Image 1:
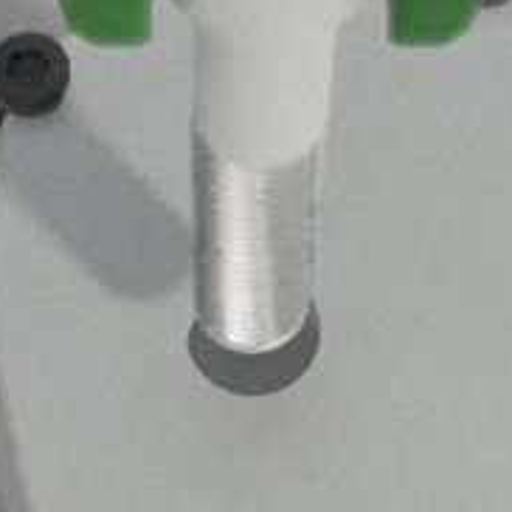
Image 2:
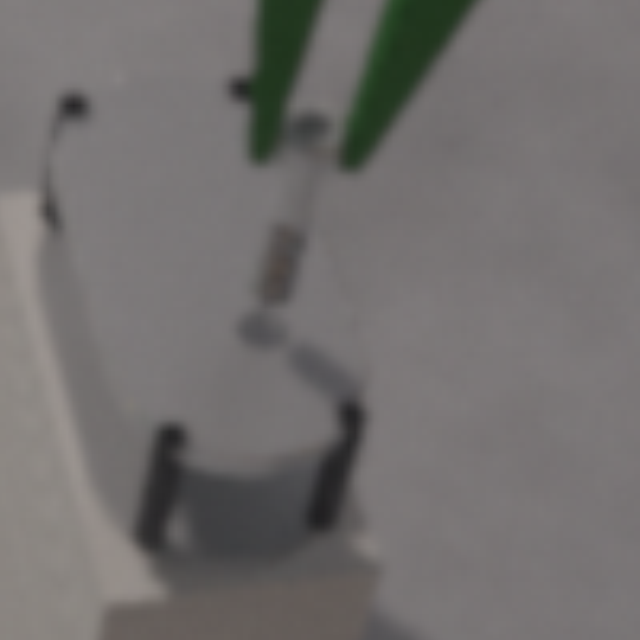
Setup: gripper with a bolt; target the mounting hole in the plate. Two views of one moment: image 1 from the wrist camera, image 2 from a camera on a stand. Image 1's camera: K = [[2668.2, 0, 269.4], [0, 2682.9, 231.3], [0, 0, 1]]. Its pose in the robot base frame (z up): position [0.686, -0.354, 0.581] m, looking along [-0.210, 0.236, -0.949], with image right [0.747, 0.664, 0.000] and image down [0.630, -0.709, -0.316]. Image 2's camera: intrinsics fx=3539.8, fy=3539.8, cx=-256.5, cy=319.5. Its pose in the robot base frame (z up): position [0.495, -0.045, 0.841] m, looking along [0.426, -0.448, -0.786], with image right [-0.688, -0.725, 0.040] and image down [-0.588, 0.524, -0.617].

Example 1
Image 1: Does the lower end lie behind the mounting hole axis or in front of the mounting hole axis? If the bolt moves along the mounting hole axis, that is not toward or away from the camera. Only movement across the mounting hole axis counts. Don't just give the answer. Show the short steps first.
Image 1: lower end at (250, 300), mounting hole at (252, 330)
Image 2: lower end at (272, 292), mounting hole at (263, 330)
Let g be the gap along the axis, d the offset away from image 1's camera, and s the offset to the right in image 1
s ≈ -0.1 mm
In image 1 it looks 1.5 mm out along the axis: 0.28 g + 0.96 d = 1.5
In image 2 it looks 5.6 mm out along the axis: 0.63 g - 0.75 d - 0.17 s = 5.6
Solving: g = 8.0 mm, d = -0.8 mm
=> In front

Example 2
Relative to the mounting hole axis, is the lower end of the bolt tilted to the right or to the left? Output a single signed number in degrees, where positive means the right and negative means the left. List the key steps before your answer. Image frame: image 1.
Lower end at (250, 300)
20 mm back along its center line: (259, 118)
If it were straight, that would be at (247, 164)
The difference has a component of 13.1 px to the right
At about 23.0 px/mm, that's 13.1 / 23.0 = 0.6 mm
Its back end leans asin(0.6 / 20) = 2° that way, so its lower end points to the left
=> -2

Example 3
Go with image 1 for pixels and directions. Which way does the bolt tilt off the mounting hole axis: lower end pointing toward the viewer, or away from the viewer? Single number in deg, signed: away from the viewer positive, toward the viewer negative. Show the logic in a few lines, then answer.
Lower end at (250, 300)
20 mm back along its center line: (259, 118)
If it were straight, that would be at (247, 164)
The difference has a component of 46.6 px away from the viewer
At about 21.69 px/mm, that's 46.6 / 21.69 = 2.1 mm
Its back end leans asin(2.1 / 20) = 6° that way, so its lower end points toward the viewer
=> -6

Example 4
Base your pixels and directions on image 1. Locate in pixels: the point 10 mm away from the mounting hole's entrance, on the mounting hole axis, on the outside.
(251, 273)

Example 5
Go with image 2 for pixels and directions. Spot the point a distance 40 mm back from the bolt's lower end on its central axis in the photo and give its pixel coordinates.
(312, 128)

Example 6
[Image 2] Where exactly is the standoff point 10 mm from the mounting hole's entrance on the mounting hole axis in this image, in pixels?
(274, 286)

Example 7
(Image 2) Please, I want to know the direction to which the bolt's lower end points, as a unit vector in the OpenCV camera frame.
[-0.01, 0.53, 0.85]

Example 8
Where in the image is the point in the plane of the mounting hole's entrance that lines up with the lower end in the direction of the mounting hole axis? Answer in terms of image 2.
(263, 326)

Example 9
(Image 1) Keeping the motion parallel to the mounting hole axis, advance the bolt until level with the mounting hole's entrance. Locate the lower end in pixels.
(251, 343)

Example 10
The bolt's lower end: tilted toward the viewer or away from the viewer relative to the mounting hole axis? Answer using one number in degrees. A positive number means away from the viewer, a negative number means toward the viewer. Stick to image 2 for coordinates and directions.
6

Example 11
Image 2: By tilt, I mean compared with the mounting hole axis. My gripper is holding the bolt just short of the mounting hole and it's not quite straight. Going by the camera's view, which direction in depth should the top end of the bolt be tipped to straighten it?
Away from the camera

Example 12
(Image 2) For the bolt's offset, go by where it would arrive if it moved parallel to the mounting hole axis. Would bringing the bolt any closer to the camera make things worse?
No
